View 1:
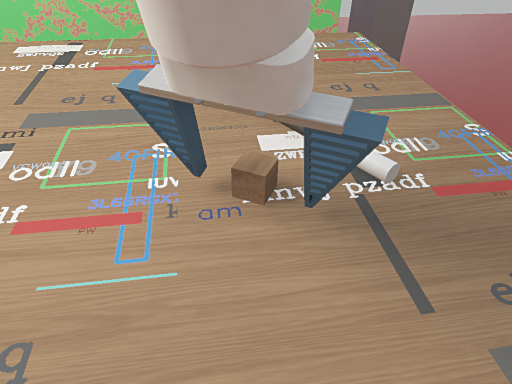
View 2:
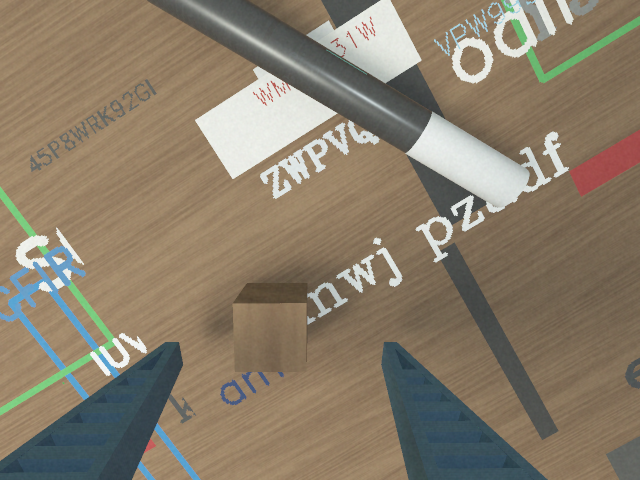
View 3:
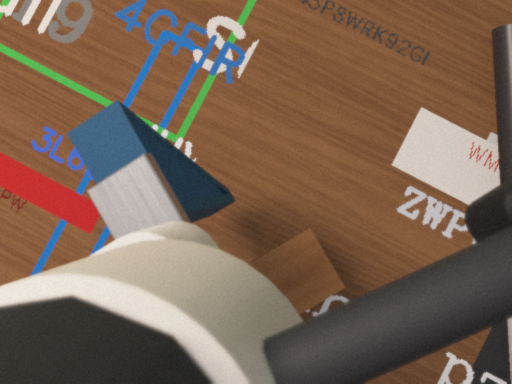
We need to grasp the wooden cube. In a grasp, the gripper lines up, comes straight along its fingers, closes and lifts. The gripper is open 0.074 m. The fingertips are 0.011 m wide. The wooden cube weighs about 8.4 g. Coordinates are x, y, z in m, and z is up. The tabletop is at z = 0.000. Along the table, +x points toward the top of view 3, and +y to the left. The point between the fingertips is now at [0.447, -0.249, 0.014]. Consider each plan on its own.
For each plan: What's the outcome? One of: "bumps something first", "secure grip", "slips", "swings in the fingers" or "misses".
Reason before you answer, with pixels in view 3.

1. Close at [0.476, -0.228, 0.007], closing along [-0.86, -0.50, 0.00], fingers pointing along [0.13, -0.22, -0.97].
Open fingertips: [169, 131] and [269, 303]
Their height above the table: 0.007 m
Way in: a finger hits the wooden cube at [274, 303].
Answer: bumps something first

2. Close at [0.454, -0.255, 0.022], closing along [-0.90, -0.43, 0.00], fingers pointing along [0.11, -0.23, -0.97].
Open fingertips: [248, 181] and [340, 373]
Their height above the table: 0.022 m
Way in: clear.
The fingers overlap it by 0.003 m from their tips.
Width at the pads: 0.024 m
Once gripped, the pads press on it about 5° from head-on.
Weight: about 8.4 g
Center of mass: [296, 273]
The pads can hold that.
Answer: secure grip

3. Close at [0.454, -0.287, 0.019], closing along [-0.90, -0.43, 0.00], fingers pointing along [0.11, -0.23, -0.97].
Open fingertips: [338, 183] and [430, 373]
Their height above the table: 0.019 m
Way in: clear.
Between the pads: nothing. They close 0.007 m to the side of it.
Answer: misses

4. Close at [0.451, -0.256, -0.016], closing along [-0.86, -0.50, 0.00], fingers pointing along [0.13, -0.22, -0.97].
Open fingertips: [244, 201] and [338, 362]
Their height above the table: -0.016 m
Way in: a finger hits the table at [221, 212].
Answer: bumps something first
